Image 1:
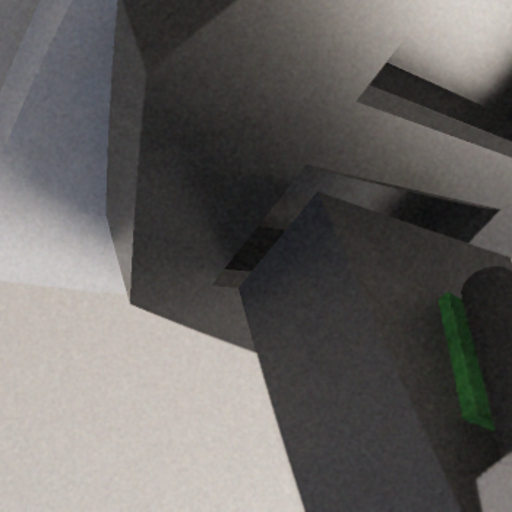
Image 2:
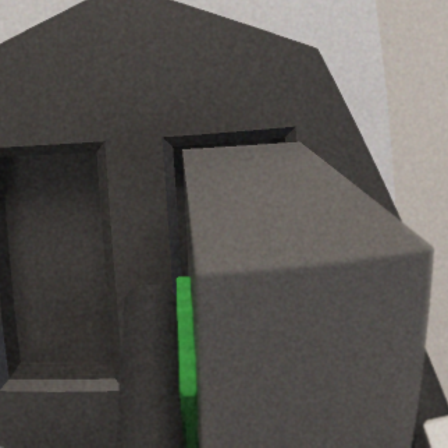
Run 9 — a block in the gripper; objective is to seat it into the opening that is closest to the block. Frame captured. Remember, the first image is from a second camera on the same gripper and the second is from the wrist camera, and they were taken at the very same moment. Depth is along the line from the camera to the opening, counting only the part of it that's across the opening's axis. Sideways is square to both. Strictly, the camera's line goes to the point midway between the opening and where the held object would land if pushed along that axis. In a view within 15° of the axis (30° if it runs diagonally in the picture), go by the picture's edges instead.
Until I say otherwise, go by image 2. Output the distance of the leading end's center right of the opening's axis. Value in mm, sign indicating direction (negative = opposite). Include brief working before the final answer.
Leading end at (245, 266), opening at (238, 262)
Gap along the axis ≈ 5.8 mm
Pushed straight in, it lands at (241, 260)
Its miss has a component of 2.7 px right
Scale that way ≈ 4.97 px/mm
Offset = 2.7 / 4.97 = 0.5 mm
Answer: 0.5
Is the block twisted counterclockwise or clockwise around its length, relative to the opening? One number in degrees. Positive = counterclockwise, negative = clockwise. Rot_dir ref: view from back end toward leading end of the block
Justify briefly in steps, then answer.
Across its leading end, its midline runs from (188, 270) to (300, 261)
Matched to the opening, that would run from (188, 271) to (300, 260)
So it's rolled about 1° clockwise
Answer: -1
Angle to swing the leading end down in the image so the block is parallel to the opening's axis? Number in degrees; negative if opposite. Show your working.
Leading end at (245, 266)
50 mm back along its center line: (295, 421)
If it were straight, that would be at (304, 355)
The difference has a component of 69.0 px down in the image
At about 7.97 px/mm, that's 69.0 / 7.97 = 8.7 mm
Its back end leans asin(8.7 / 50) = 10° that way, so its leading end points up in the image
Answer: 10
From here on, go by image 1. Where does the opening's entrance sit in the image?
(373, 245)
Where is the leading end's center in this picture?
(388, 273)
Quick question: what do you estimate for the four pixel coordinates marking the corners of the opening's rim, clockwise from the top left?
(309, 177), (489, 215), (416, 289), (227, 278)
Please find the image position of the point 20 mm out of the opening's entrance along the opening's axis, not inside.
(430, 338)
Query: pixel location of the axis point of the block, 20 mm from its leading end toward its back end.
(435, 368)
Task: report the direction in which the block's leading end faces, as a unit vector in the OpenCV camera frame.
[-0.29, -0.57, 0.77]
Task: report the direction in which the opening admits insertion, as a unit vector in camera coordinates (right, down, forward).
[-0.41, -0.63, 0.66]
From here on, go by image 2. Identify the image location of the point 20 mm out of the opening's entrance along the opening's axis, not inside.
(253, 284)
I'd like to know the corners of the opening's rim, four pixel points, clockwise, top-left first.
(172, 146), (286, 137), (298, 366), (188, 378)
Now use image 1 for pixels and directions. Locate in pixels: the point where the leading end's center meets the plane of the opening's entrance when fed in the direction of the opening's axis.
(372, 247)
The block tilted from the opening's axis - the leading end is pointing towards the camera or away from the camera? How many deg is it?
9° away
